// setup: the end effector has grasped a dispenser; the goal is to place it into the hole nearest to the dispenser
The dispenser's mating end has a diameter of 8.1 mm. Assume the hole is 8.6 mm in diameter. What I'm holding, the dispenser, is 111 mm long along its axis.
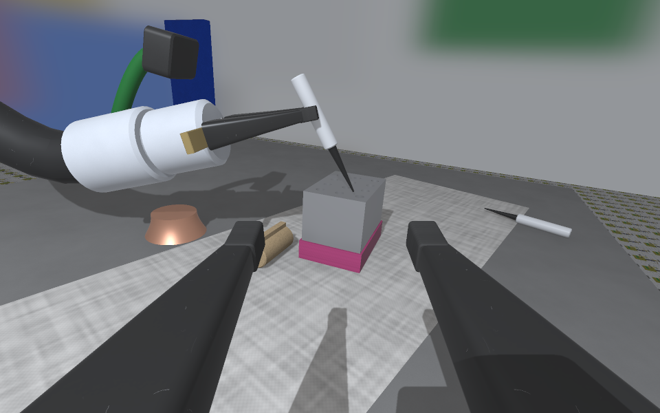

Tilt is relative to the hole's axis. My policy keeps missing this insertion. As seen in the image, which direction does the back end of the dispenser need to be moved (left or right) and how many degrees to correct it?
Right, 29.9 degrees
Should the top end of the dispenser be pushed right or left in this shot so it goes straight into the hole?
Right.
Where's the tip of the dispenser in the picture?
(353, 191)
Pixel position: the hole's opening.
(359, 196)
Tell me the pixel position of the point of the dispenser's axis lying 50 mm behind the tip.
(329, 143)
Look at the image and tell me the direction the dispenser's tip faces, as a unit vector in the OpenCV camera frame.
[0.44, 0.84, 0.30]
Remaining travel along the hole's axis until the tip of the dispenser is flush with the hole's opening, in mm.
4 mm
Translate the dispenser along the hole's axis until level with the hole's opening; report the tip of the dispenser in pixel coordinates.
(353, 196)
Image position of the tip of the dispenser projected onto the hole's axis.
(360, 192)
